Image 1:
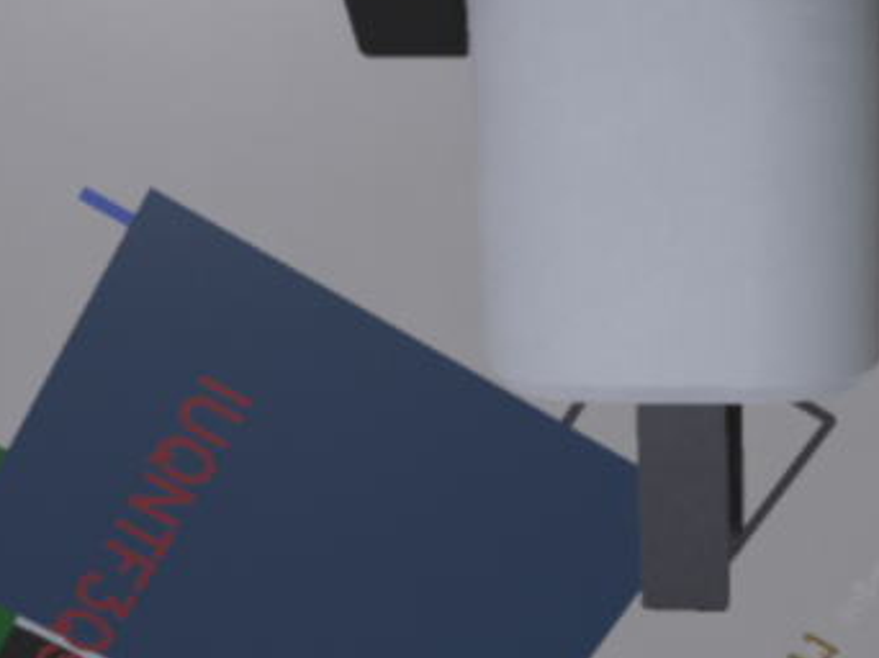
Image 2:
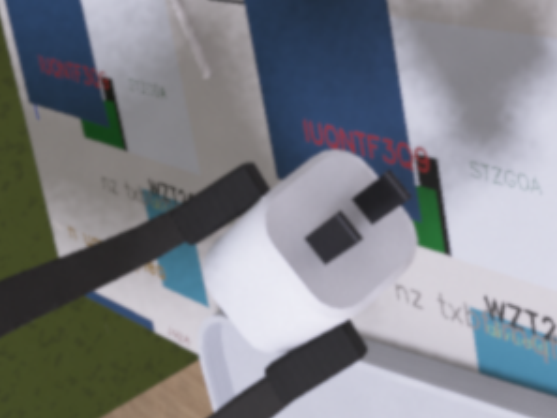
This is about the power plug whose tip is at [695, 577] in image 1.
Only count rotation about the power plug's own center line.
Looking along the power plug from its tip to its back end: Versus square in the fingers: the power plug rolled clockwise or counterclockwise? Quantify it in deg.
counterclockwise, 7 degrees

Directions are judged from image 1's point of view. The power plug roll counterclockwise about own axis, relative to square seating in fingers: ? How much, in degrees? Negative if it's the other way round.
-7

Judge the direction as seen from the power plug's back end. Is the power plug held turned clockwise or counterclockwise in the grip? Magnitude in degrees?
clockwise, 7 degrees
